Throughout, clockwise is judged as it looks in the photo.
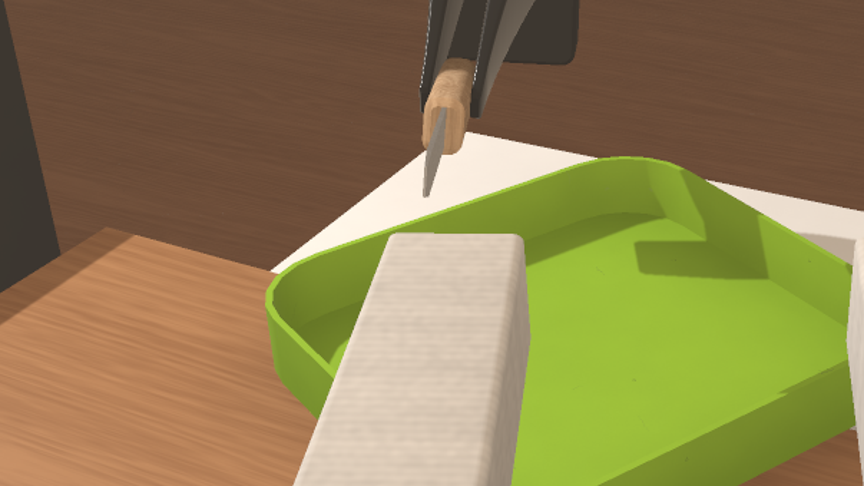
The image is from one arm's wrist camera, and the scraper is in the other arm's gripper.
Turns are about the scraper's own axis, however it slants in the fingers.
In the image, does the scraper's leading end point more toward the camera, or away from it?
Toward
